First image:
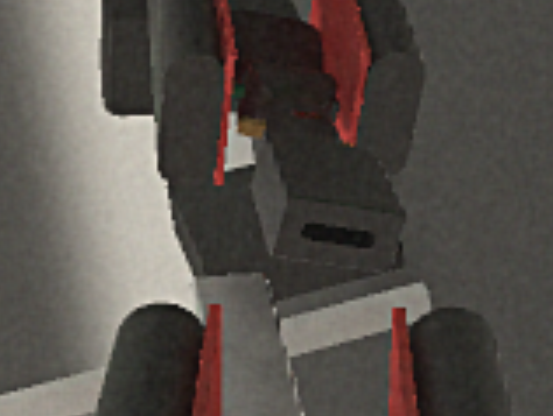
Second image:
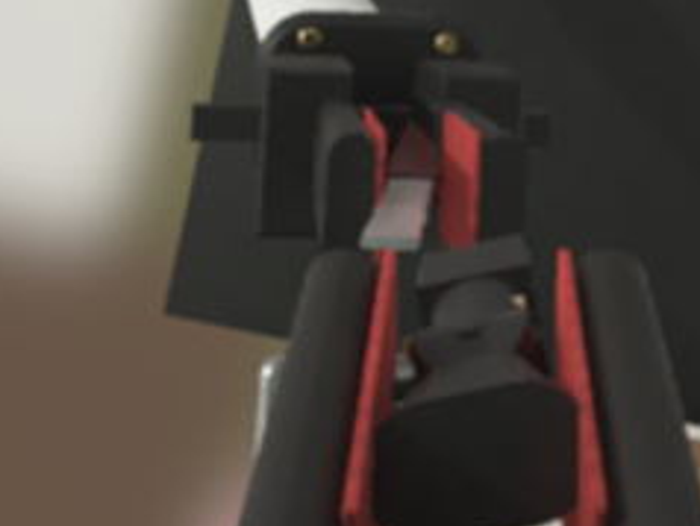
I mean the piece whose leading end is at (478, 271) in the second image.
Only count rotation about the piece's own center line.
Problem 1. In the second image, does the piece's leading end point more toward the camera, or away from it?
away

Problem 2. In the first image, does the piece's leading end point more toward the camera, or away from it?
toward

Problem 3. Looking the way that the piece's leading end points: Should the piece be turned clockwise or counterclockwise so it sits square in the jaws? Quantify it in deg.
clockwise, 12°

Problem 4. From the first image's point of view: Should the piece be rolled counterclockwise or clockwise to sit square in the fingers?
counterclockwise
